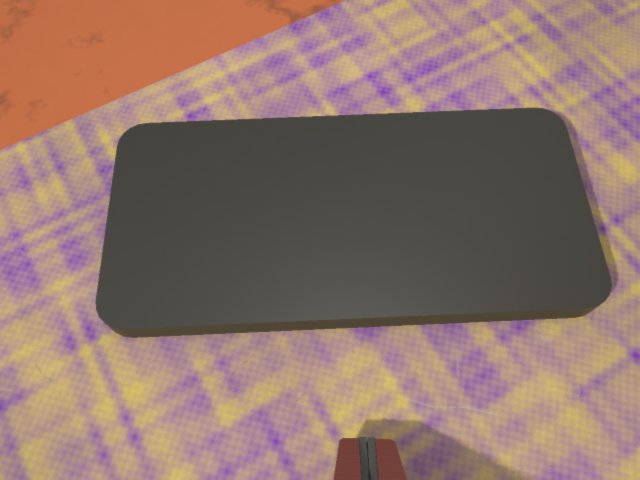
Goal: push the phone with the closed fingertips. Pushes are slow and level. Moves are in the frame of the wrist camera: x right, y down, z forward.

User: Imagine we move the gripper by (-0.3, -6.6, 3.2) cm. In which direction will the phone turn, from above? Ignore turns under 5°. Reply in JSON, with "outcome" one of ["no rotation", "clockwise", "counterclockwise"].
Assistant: {"outcome": "no rotation"}
